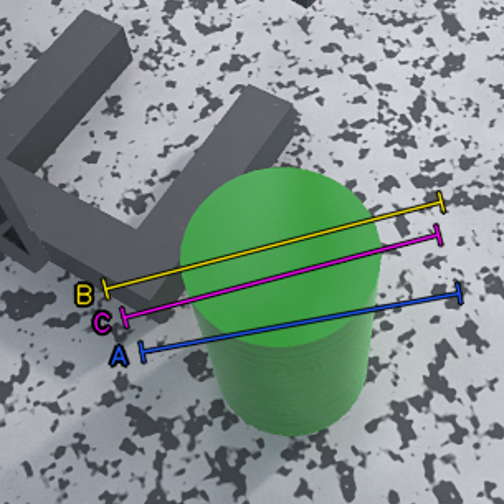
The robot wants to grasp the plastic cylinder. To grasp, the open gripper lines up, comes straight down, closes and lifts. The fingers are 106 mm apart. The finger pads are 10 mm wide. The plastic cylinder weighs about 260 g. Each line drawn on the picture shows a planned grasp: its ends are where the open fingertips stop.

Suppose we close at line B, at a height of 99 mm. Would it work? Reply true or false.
false
